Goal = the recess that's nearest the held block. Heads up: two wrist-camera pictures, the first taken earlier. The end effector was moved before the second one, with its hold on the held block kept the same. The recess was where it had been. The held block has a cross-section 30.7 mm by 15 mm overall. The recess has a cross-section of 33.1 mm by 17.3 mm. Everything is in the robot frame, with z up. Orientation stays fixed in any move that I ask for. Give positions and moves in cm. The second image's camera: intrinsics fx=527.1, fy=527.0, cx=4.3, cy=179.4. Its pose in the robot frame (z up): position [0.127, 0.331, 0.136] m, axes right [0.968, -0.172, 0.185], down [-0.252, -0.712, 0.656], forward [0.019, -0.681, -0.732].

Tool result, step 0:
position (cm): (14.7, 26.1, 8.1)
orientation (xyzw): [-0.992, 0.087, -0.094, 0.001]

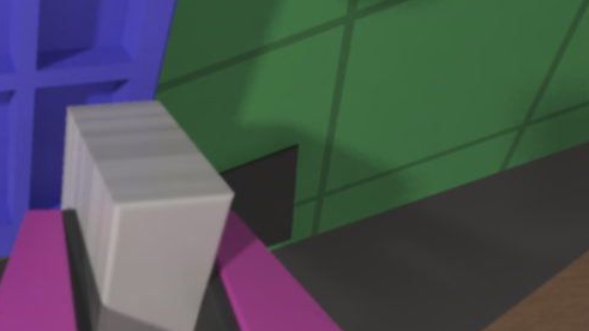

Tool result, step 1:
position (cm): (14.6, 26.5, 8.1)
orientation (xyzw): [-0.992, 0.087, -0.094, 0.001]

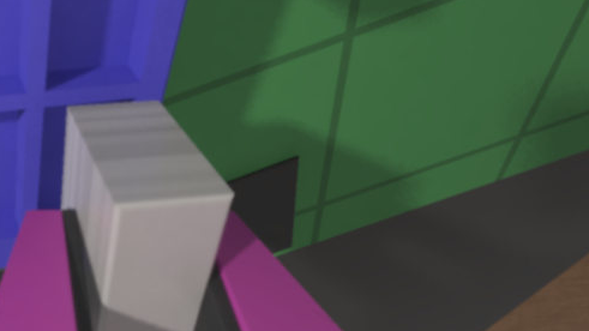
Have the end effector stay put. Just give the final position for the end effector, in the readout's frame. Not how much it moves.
(14.6, 26.5, 8.1)
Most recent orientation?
[-0.992, 0.087, -0.094, 0.001]
